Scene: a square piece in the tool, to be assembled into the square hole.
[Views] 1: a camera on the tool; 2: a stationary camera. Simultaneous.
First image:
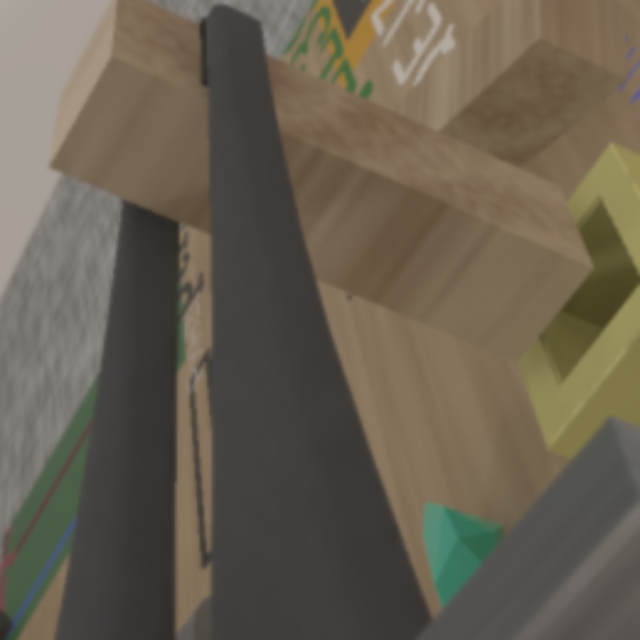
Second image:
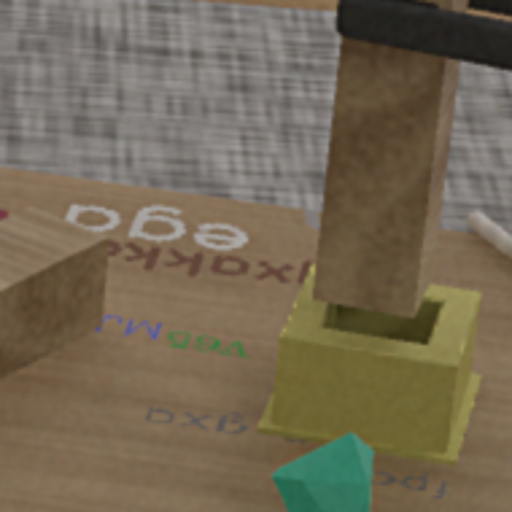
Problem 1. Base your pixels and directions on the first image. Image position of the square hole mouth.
[579, 288]
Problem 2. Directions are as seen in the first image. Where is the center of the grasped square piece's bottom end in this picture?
[539, 272]
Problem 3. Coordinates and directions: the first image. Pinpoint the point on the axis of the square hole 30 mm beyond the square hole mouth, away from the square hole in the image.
[400, 210]
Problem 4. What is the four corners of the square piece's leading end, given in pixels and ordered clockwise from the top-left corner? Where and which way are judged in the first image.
[560, 186], [593, 268], [517, 362], [491, 276]
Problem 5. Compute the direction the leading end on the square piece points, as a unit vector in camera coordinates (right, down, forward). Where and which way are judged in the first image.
[0.89, 0.41, 0.21]
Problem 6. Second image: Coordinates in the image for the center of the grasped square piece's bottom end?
[373, 288]
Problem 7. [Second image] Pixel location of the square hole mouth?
[383, 313]
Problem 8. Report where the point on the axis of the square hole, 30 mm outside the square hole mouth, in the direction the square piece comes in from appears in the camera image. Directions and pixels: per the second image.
[401, 164]
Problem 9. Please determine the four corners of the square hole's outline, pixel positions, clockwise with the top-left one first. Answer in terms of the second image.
[339, 283], [442, 300], [427, 343], [321, 326]
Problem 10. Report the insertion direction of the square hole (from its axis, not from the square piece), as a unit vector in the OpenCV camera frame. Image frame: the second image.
[-0.12, 0.90, 0.41]
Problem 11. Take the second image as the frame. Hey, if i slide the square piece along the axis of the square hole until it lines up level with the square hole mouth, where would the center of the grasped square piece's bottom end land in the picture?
[370, 314]
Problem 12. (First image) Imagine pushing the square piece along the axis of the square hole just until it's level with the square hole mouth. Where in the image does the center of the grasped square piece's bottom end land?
[569, 285]
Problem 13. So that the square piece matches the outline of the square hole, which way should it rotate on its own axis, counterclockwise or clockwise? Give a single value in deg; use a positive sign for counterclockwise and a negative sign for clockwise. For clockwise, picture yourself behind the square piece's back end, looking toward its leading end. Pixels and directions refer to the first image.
3
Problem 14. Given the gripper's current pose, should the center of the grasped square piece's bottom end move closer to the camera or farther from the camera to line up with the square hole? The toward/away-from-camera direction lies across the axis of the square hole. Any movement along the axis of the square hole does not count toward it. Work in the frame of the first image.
Closer
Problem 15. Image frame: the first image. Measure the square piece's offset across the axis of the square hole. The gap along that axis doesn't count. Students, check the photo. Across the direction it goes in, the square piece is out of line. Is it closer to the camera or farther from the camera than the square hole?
Farther
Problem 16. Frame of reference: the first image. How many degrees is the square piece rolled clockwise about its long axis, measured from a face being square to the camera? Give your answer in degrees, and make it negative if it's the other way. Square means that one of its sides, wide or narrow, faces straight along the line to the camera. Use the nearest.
30
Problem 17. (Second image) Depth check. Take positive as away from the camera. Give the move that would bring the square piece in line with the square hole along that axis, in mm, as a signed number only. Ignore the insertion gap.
+1.2
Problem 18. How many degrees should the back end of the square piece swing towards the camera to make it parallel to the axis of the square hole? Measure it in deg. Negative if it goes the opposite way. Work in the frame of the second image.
0
